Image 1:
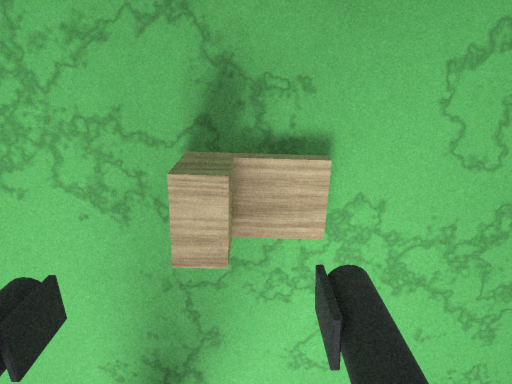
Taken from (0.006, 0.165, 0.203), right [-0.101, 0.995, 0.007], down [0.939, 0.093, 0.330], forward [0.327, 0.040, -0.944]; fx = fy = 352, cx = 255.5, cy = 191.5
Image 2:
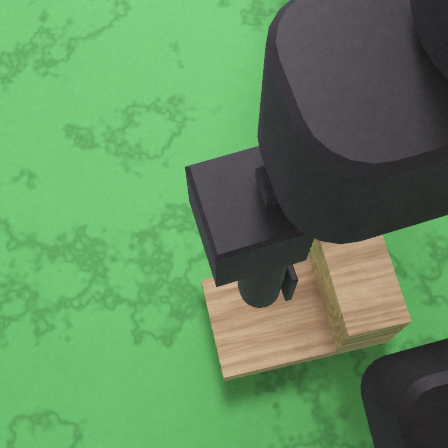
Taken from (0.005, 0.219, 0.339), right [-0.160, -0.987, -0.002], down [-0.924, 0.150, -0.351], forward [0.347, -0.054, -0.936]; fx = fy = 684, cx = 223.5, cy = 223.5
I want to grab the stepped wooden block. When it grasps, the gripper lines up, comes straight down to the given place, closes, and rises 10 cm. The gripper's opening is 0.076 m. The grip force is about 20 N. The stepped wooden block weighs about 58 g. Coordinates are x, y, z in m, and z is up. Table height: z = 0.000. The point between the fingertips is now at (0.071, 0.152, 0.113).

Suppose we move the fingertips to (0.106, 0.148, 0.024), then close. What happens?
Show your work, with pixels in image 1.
Open fingertips: (140, 252) and (273, 247)
Their height above the table: 0.024 m
Way in: clear.
The fingers overlap it by 0.023 m from their tips.
Width at the pads: 0.028 m
Once gripped, the pads press on it head-on.
Weight: about 58 g
Center of mass: (230, 202), 0.027 m horizontally from the middle of where it's gripped
The pads can hold that.
Answer: It's held firmly, and lifts cleanly.

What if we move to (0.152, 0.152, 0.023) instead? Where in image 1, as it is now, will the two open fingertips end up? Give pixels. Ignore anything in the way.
(147, 317) and (270, 312)

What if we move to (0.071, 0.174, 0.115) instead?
(135, 306) and (390, 297)

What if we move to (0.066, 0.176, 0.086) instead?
(165, 245) and (370, 237)

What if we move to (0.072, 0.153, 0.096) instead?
(92, 269) and (310, 260)

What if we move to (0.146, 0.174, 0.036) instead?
(179, 327) and (310, 322)

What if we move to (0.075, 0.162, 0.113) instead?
(98, 308) and (347, 299)
